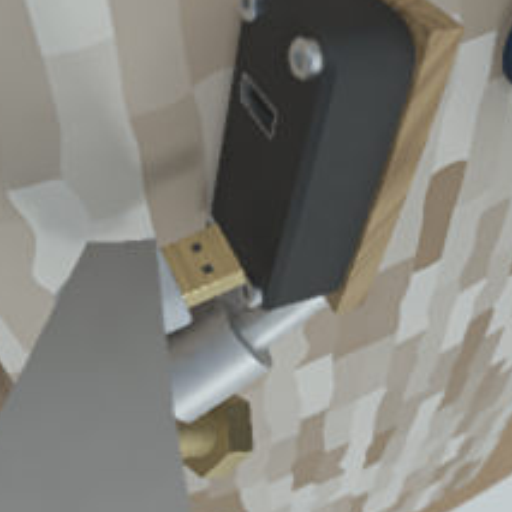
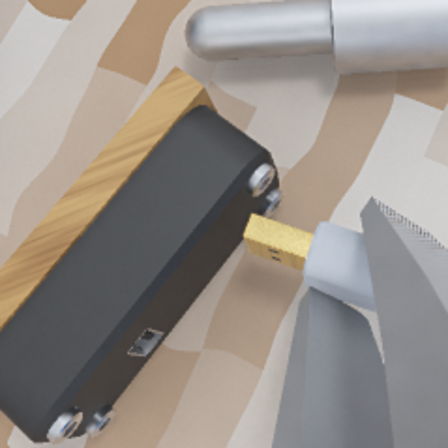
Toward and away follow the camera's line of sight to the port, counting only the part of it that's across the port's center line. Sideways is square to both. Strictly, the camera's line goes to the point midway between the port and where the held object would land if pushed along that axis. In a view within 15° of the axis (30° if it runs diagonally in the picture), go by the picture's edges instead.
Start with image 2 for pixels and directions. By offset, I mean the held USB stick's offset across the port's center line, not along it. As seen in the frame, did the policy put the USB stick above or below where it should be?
Above

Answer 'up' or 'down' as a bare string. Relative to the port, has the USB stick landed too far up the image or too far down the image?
up

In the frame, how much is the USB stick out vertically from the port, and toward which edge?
26.8 mm, toward the top edge

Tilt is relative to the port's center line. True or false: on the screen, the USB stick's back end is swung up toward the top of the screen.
True
